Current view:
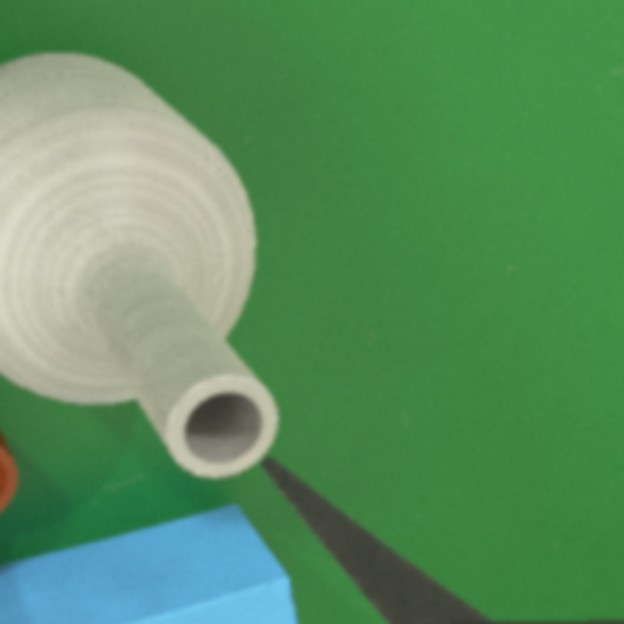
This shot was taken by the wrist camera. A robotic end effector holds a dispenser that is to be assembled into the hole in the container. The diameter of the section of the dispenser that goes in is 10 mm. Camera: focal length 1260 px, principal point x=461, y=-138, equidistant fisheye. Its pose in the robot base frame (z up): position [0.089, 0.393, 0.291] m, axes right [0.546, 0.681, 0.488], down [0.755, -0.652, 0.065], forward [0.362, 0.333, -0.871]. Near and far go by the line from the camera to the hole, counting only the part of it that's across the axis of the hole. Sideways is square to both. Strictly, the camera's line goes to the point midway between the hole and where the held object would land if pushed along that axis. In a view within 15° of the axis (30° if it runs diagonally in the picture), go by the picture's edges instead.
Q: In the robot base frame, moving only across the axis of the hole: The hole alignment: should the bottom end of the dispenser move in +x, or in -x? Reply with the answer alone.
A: +x
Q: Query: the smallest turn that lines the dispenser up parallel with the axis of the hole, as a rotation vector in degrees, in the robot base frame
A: [4, -3, 0]
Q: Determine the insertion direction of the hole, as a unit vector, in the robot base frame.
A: [0.00, 0.00, -1.00]
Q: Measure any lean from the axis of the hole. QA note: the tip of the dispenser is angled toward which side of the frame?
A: Left
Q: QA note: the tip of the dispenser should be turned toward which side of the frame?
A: Right
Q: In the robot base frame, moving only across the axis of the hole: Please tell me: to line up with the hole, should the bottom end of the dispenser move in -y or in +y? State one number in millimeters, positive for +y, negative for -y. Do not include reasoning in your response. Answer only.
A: -4
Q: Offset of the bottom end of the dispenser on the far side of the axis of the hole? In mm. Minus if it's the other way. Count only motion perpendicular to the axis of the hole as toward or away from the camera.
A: -10
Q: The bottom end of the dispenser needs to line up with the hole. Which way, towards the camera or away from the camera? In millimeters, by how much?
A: Away, 10 mm
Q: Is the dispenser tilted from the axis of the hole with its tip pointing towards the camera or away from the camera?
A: Towards
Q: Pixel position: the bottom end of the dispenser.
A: x=268, y=462
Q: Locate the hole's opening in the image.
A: x=223, y=428
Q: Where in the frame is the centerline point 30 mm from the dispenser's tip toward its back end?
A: x=386, y=578
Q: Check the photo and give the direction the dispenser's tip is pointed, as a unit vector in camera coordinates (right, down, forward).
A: [-0.56, -0.07, 0.82]
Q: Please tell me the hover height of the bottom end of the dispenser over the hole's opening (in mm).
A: 28 mm
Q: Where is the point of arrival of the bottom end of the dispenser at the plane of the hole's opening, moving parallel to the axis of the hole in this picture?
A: x=201, y=375
